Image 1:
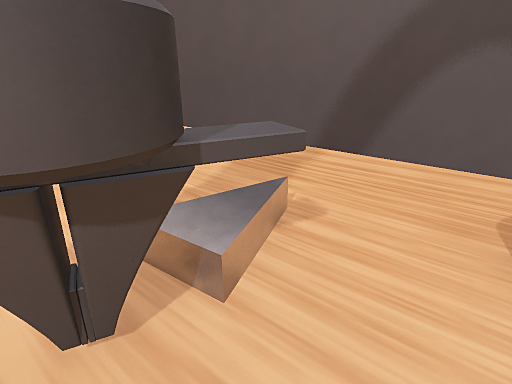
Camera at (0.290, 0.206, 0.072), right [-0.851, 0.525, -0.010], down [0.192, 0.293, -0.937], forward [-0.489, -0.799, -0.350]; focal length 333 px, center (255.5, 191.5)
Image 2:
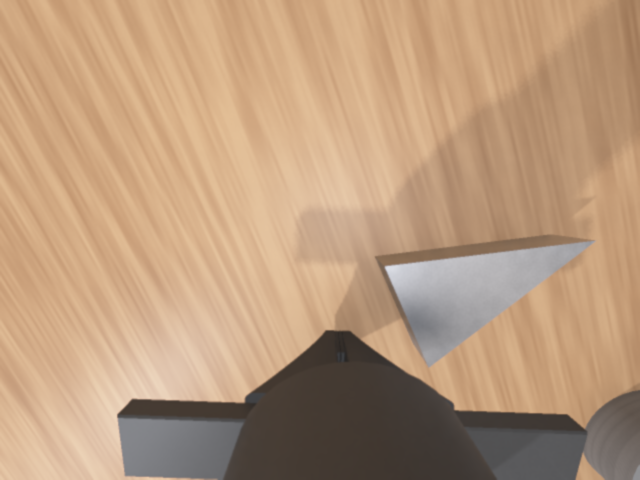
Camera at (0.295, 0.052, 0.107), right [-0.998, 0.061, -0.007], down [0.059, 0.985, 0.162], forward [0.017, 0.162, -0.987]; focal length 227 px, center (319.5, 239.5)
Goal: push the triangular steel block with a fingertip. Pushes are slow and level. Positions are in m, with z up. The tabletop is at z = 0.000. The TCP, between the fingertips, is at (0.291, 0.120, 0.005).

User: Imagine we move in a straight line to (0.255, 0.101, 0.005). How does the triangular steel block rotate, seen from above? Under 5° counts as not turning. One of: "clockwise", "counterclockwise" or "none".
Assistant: none
